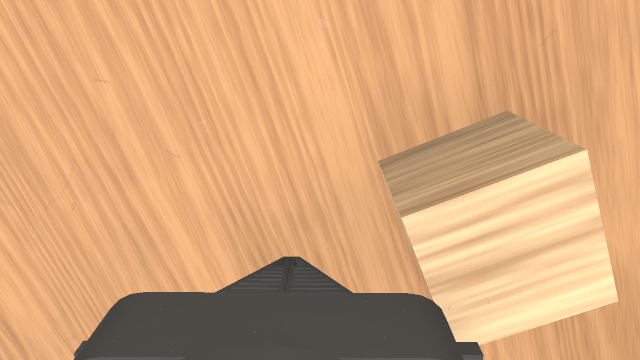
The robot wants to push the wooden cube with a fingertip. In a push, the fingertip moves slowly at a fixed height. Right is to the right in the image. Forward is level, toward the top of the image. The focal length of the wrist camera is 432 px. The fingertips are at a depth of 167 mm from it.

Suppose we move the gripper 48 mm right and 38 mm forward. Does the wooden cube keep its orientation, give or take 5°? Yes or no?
No
